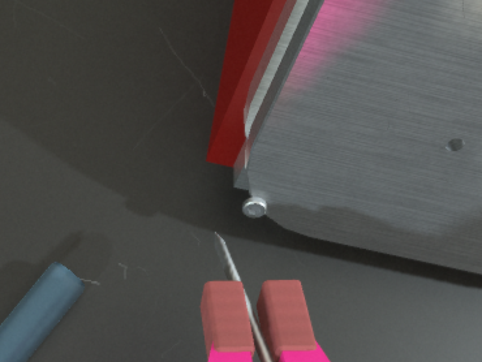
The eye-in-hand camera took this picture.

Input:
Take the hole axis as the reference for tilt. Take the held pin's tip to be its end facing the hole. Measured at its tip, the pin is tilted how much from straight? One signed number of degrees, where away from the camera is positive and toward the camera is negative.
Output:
+2°

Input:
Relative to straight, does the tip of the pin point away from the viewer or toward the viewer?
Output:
away

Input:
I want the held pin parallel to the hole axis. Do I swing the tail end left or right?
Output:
Left

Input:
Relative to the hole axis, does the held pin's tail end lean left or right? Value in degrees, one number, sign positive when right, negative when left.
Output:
17

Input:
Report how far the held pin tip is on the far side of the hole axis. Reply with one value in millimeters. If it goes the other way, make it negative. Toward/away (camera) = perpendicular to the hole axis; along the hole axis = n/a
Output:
5

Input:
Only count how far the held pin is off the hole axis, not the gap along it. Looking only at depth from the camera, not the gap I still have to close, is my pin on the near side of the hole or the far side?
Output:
It's on the far side.

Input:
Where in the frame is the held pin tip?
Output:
(214, 232)

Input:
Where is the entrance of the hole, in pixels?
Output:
(455, 145)

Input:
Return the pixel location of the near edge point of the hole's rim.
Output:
(455, 138)

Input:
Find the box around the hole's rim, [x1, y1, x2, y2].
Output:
[446, 138, 464, 151]

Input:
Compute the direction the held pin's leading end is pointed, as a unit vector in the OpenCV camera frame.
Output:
[-0.16, -0.71, 0.69]

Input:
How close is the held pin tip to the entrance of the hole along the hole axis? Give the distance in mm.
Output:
8 mm

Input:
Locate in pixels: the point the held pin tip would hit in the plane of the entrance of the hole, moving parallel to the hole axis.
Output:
(215, 201)

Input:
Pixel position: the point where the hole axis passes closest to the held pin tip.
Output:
(463, 177)

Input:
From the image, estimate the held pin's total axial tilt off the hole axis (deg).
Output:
17
